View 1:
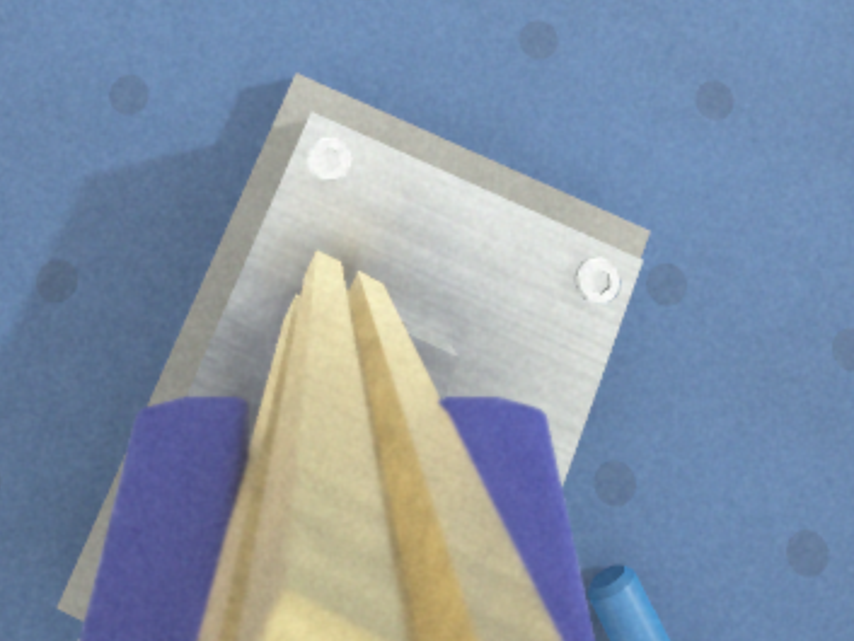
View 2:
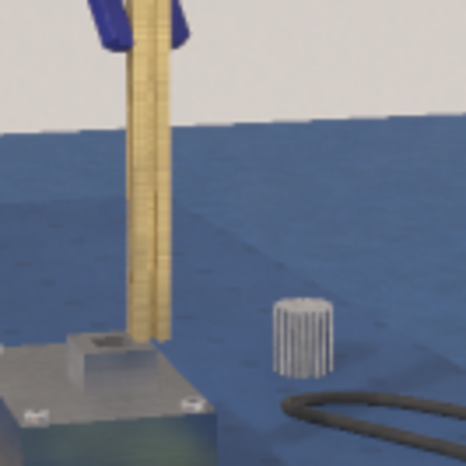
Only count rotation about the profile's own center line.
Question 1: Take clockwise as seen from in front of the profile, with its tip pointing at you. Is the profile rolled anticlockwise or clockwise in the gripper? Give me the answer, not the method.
anticlockwise

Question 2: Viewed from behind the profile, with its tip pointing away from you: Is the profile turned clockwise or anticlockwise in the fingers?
clockwise

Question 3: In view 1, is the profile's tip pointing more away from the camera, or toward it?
away
